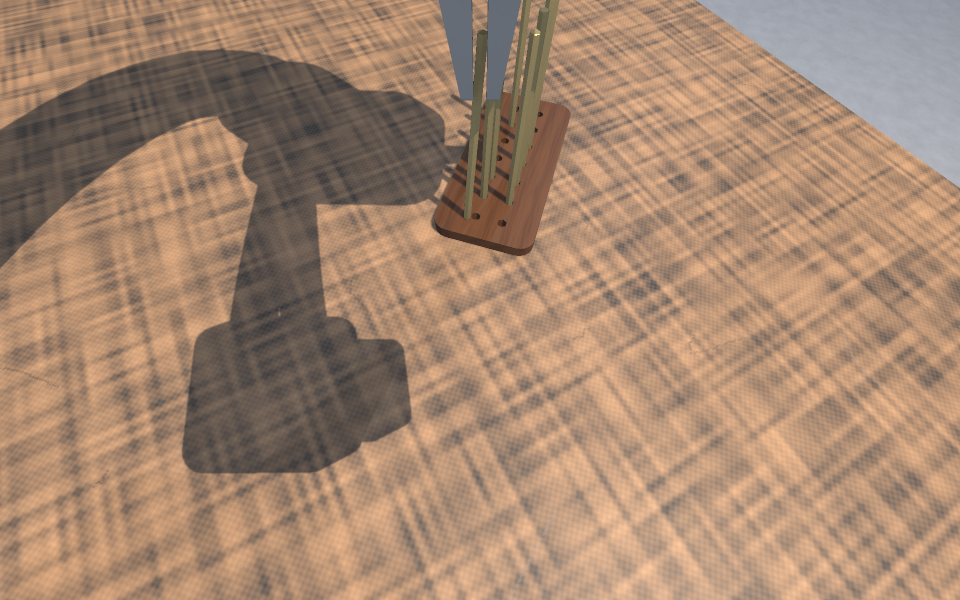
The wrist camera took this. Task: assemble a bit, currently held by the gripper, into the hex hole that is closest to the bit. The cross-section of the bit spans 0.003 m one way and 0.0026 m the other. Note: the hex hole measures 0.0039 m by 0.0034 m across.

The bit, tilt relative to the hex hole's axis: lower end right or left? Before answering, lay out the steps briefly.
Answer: Lower end at (467, 216)
50 mm back along its center line: (477, 101)
If it were straight, that would be at (469, 100)
The difference has a component of 7.5 px right
At about 3.58 px/mm, that's 7.5 / 3.58 = 2.1 mm
Its rear end leans asin(2.1 / 50) = 2° that way, so its lower end points left
=> Left

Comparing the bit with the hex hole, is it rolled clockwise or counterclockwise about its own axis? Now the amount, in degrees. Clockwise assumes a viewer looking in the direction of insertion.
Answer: Hard to tell from this view: somewhere between 2° clockwise and 36° counterclockwise. A closer look or another angle would help.

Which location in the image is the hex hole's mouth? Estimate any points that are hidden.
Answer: (475, 216)

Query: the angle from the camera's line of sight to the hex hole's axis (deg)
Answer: 40°

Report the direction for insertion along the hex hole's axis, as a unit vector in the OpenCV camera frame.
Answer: [-0.04, 0.47, 0.88]

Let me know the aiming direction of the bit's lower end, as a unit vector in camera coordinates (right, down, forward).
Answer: [-0.08, 0.46, 0.88]

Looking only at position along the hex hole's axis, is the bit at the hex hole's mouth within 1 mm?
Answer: Yes

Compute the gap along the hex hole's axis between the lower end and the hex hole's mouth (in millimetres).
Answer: 0.2 mm

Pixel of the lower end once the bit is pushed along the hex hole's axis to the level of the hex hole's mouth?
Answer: (467, 217)
